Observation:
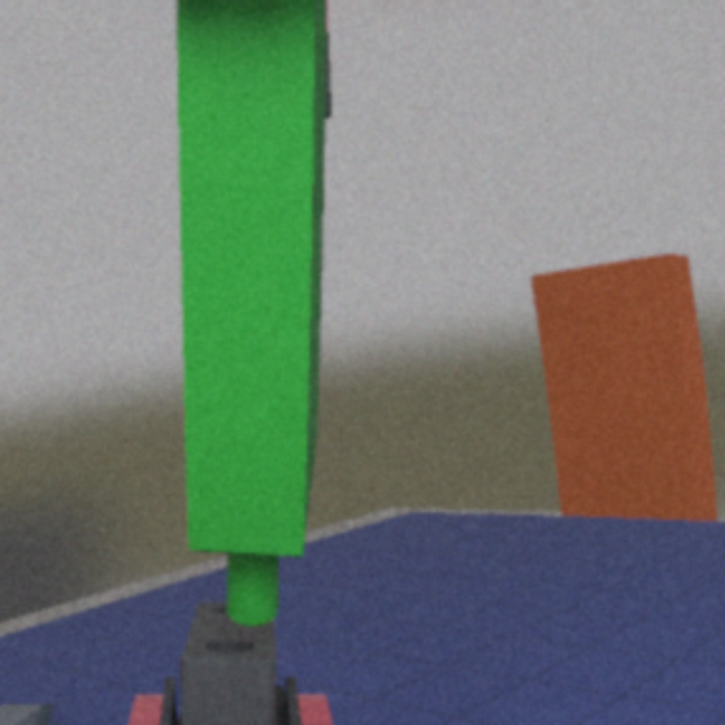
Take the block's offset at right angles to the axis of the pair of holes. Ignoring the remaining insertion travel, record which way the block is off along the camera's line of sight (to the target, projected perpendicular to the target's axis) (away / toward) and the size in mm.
Toward, 5.9 mm

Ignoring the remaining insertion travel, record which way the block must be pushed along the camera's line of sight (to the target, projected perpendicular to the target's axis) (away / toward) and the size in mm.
Away, 5.9 mm

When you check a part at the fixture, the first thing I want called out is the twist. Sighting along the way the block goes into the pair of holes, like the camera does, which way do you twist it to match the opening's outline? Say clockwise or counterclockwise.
counterclockwise

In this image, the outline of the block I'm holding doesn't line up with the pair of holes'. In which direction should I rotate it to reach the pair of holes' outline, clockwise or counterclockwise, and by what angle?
Counterclockwise, 5°.

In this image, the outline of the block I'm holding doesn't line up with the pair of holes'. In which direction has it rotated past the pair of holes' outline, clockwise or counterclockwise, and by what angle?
Clockwise, 5°.

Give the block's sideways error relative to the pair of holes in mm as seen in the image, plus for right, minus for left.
+3.2 mm

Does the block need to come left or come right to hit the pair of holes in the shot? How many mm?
Left, 3.2 mm

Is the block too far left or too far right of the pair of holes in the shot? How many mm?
Right, 3.2 mm

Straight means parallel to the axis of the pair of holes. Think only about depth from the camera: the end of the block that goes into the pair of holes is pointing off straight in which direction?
Away from the camera
